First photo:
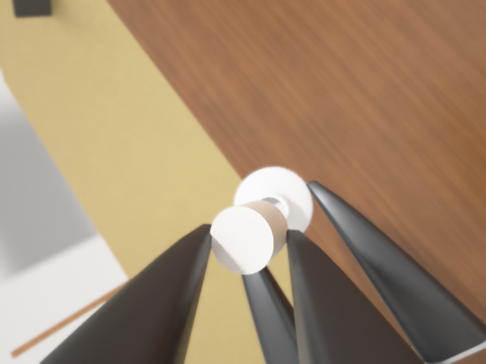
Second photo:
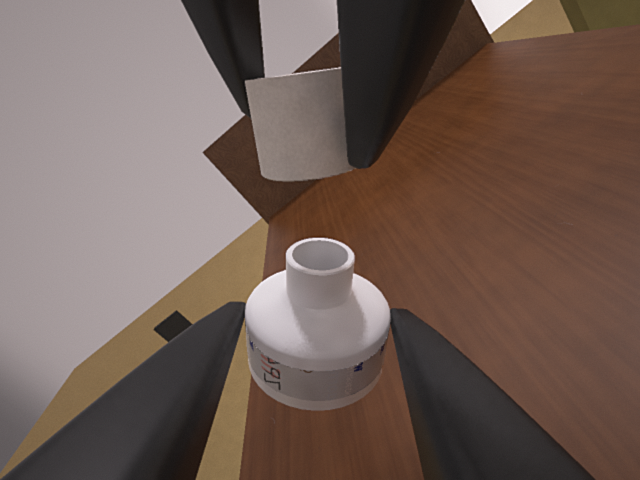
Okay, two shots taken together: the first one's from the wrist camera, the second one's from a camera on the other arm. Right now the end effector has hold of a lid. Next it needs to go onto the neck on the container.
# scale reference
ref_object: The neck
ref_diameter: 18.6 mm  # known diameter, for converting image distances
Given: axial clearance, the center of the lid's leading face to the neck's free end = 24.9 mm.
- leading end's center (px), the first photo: (259, 229)
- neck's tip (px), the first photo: (269, 212)
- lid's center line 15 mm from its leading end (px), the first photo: (246, 237)
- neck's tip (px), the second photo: (320, 254)
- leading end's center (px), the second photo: (312, 167)
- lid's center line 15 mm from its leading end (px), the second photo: (303, 100)
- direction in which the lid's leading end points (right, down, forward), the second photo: [0.12, 0.91, 0.39]
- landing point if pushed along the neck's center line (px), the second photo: (309, 256)
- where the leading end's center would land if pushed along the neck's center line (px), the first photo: (266, 217)
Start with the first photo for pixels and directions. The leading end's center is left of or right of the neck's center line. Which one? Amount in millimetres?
1.6 mm left
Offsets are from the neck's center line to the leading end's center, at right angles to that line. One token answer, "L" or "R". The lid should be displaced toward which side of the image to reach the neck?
R
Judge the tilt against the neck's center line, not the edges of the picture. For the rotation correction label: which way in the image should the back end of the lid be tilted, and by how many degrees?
Right, 12°
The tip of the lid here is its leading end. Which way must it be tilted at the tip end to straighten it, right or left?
left
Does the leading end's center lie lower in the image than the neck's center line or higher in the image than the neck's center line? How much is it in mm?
2.7 mm lower
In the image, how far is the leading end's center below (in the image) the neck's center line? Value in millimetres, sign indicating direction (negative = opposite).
2.7
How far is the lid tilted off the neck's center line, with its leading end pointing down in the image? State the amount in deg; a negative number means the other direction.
1
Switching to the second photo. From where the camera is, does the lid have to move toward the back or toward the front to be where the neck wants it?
back
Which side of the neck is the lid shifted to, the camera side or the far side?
The camera side, 1.3 mm.
